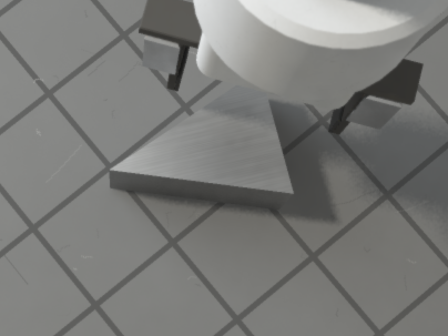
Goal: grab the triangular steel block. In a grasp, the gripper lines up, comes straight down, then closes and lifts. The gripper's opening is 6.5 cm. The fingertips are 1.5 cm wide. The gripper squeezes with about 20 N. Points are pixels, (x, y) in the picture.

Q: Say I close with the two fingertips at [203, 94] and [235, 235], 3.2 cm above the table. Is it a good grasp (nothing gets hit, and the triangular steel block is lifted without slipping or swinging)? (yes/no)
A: yes
